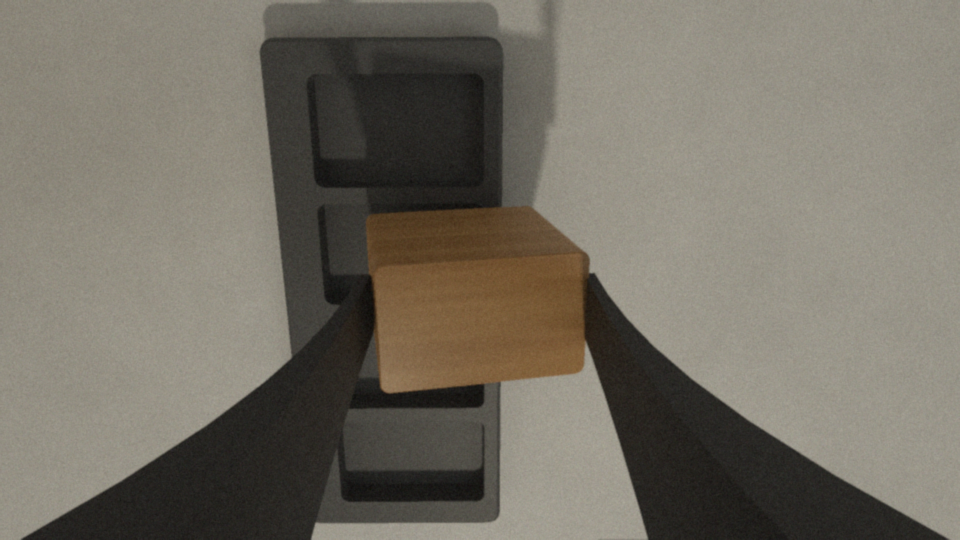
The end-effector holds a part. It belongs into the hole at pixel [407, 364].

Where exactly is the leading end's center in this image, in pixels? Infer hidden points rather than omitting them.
(453, 261)
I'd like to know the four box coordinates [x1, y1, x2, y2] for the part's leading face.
[365, 205, 535, 317]
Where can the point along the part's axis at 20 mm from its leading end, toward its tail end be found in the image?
(464, 283)
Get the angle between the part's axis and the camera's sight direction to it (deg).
20.3
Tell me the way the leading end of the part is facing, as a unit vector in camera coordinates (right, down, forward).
[-0.20, -0.32, 0.93]
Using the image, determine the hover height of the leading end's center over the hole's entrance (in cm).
0.94
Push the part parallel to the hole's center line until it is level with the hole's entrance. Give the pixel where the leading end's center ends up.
(454, 252)
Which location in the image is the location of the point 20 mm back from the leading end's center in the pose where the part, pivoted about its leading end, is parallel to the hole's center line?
(450, 283)
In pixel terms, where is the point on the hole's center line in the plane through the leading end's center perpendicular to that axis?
(404, 378)
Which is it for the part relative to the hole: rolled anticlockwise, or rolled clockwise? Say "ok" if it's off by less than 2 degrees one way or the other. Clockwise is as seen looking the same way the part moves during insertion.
ok
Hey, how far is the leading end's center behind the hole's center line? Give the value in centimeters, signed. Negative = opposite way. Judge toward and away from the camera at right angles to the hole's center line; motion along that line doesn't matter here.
-4.15
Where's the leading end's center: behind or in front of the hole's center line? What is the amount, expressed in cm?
4.15 cm in front
